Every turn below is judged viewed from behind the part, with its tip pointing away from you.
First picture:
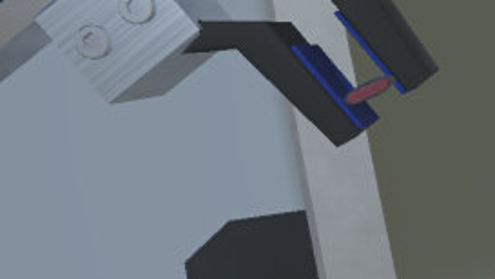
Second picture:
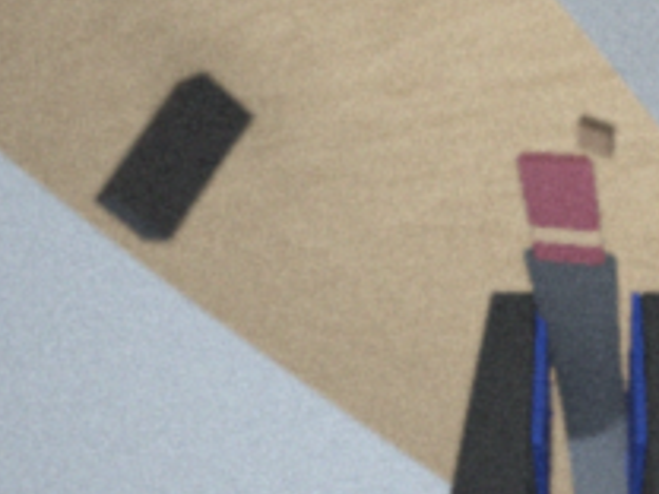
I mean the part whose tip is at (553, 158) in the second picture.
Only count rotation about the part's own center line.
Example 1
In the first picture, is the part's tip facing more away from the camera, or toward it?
toward

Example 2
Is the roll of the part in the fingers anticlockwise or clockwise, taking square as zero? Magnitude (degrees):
anticlockwise, 14°
